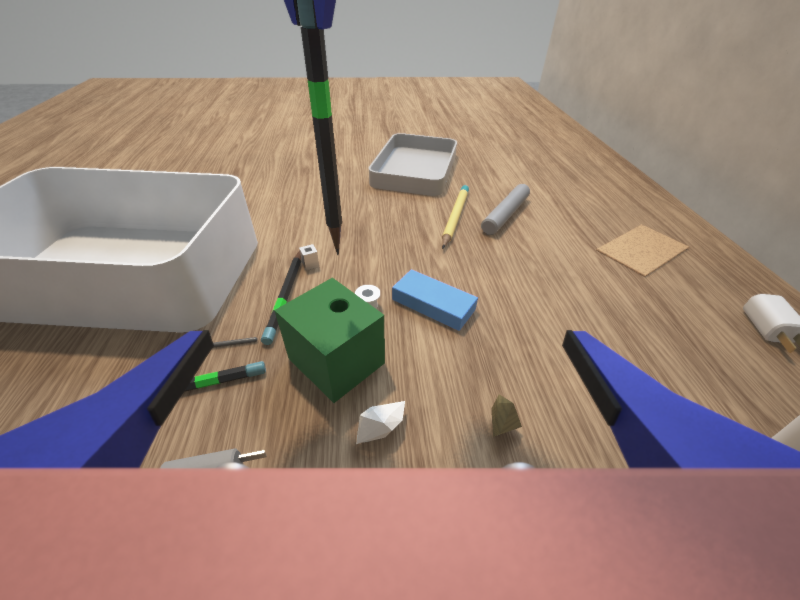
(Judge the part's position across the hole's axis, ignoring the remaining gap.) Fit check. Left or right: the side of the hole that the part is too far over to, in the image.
Right
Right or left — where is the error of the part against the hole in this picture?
Right
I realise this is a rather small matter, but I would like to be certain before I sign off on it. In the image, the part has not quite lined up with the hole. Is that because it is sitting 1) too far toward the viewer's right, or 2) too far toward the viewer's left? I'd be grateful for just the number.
1
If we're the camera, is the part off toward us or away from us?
away from us
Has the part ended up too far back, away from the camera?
Yes
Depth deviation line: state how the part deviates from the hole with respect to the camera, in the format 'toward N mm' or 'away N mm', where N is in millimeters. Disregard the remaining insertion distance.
away 2.8 mm
